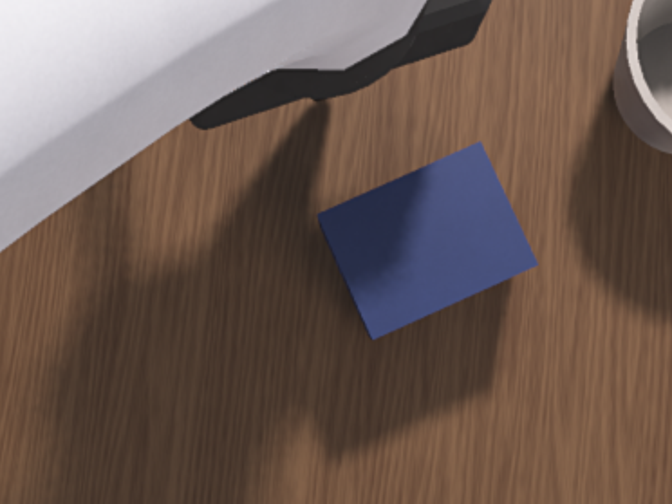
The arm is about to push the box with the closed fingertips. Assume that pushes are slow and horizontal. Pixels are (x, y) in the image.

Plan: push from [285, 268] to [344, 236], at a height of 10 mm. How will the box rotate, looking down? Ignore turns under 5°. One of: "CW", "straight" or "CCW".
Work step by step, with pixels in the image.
In the image, it goes mostly right.
The center of mass is at [421, 244]. Projected to the push's height, it's at [417, 247].
The push's line passes above the center of mass.
Pushing right, above the center of mass, turns it clockwise.
Answer: CW
